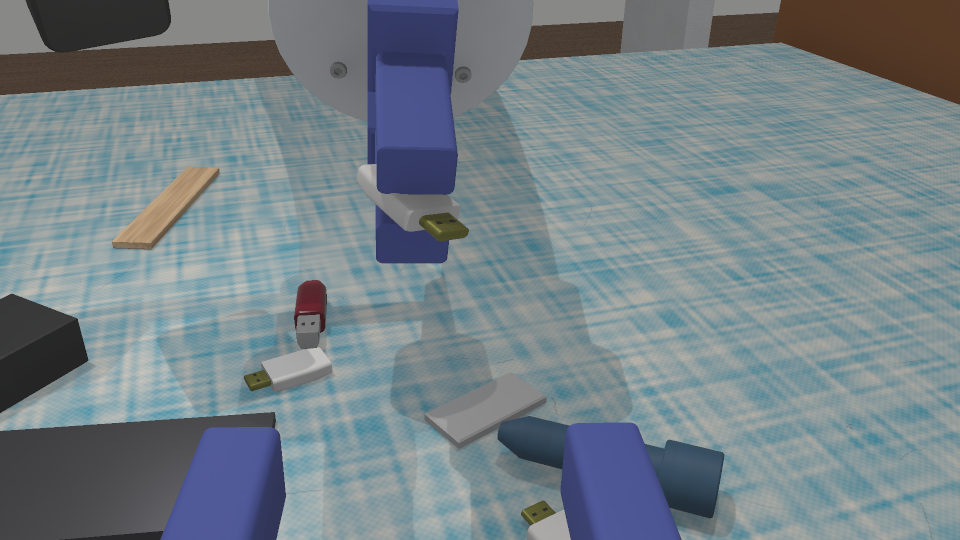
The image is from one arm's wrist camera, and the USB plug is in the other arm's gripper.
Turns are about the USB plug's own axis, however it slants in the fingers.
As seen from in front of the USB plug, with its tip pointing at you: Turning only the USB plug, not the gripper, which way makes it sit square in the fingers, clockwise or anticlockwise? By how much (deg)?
17 degrees anticlockwise
